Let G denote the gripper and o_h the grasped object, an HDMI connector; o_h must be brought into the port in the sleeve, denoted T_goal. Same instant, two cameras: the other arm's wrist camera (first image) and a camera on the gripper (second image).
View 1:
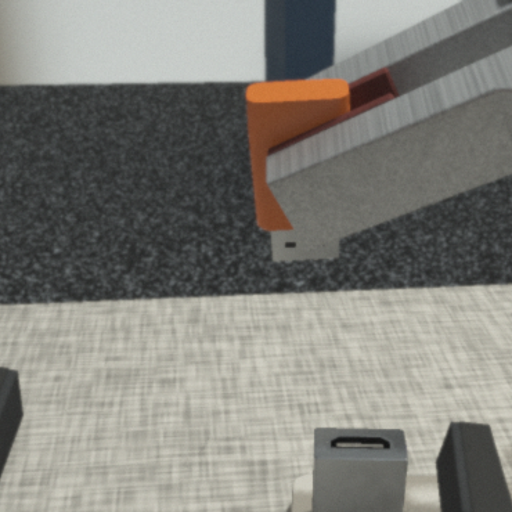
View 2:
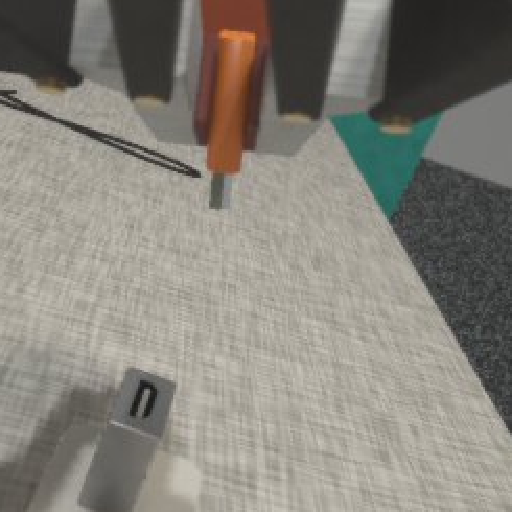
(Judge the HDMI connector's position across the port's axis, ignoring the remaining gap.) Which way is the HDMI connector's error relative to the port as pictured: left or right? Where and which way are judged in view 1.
Left
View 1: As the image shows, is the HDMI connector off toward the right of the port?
No
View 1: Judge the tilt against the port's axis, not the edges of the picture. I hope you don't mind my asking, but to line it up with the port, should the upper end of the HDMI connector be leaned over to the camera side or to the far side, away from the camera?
Far side
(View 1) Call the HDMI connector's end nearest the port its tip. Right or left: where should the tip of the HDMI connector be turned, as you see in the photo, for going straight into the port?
left
